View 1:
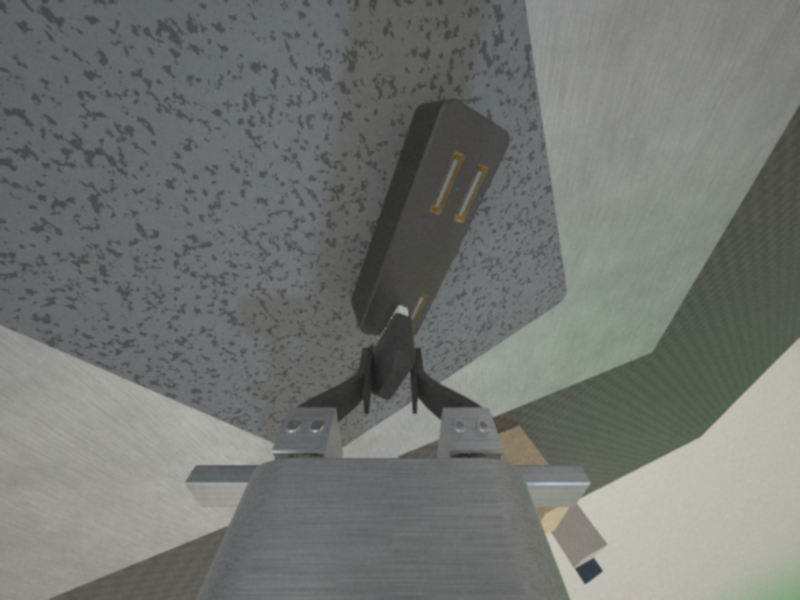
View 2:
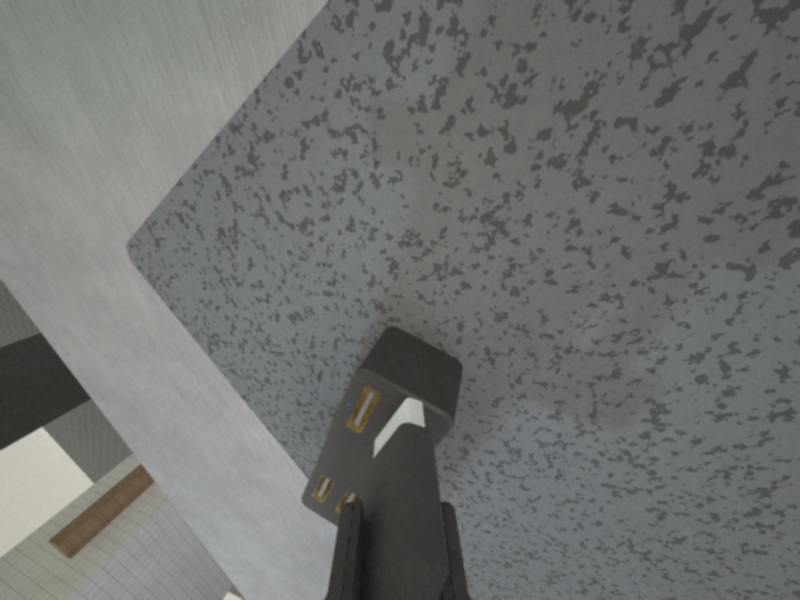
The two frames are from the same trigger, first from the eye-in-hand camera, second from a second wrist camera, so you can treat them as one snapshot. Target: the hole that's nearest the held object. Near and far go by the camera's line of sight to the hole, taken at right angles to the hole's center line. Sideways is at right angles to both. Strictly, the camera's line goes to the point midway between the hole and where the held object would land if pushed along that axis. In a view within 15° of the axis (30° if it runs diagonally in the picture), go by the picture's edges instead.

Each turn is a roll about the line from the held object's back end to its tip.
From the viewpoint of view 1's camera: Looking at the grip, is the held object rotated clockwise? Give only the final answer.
Yes
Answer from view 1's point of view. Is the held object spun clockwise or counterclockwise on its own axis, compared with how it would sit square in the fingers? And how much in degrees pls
Clockwise, 27 degrees
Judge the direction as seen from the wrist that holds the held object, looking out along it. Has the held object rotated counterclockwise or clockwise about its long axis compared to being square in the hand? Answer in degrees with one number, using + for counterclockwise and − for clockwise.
-27
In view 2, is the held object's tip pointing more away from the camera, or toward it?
Away
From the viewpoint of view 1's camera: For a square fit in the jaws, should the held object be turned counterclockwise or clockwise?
Counterclockwise
